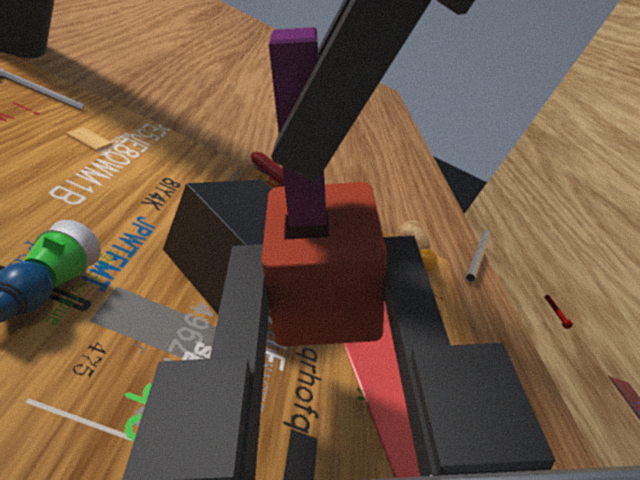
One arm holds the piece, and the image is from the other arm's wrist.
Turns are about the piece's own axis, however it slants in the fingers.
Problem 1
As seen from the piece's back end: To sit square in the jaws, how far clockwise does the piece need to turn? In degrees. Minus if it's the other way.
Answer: 4
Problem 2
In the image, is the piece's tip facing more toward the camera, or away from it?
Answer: away
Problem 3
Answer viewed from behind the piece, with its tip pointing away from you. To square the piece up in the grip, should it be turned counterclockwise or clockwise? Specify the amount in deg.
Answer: clockwise, 4°
